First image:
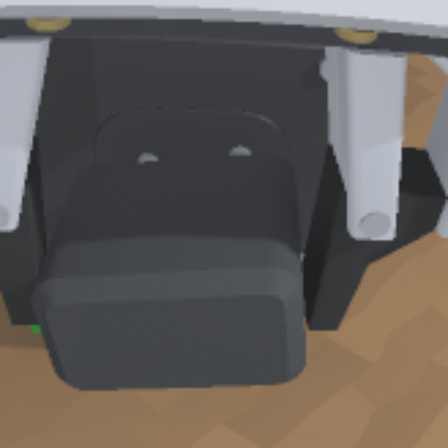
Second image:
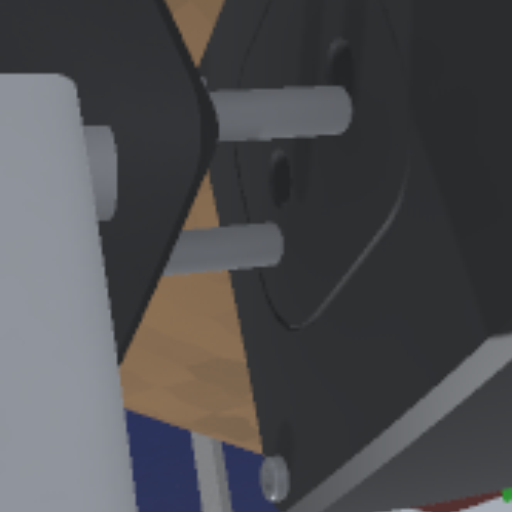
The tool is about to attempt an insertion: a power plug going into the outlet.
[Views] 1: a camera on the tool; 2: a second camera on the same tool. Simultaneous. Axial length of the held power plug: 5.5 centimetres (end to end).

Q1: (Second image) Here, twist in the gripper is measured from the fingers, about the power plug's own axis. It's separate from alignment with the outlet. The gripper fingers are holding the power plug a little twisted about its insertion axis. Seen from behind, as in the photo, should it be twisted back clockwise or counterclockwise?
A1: Clockwise
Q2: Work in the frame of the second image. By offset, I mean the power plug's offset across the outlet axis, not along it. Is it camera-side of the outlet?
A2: Yes.
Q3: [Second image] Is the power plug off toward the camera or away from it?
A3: toward
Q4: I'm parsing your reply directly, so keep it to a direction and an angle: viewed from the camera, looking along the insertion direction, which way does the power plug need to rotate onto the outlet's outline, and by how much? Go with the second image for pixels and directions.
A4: clockwise 11°
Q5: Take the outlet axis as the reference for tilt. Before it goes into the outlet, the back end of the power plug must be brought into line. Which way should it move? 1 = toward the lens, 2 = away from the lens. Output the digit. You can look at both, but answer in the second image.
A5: 2
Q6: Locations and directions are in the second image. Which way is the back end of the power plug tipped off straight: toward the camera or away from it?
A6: The back end is tipped toward the camera.
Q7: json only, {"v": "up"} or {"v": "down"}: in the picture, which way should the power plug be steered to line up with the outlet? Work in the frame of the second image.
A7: {"v": "up"}
